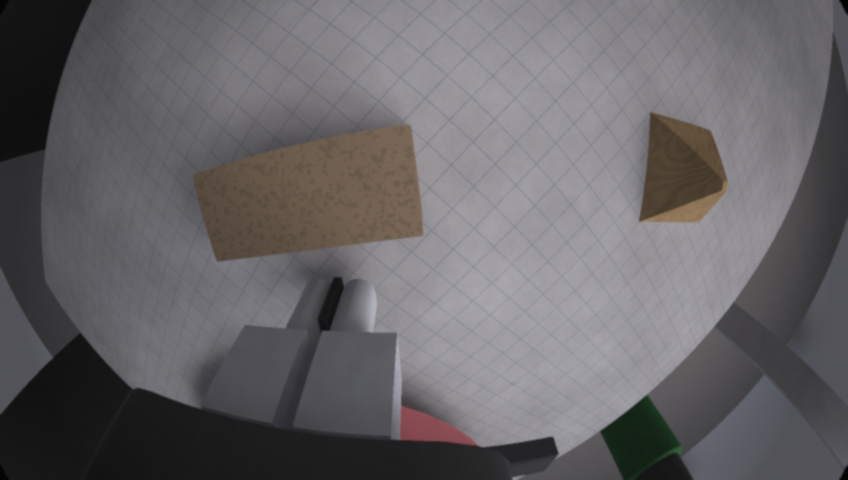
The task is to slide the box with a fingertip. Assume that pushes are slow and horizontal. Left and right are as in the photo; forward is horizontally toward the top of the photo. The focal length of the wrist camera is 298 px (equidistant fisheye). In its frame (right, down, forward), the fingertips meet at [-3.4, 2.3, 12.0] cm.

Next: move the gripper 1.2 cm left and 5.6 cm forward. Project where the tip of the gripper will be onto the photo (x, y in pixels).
[298, 159]

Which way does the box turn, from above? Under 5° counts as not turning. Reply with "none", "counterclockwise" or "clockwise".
clockwise
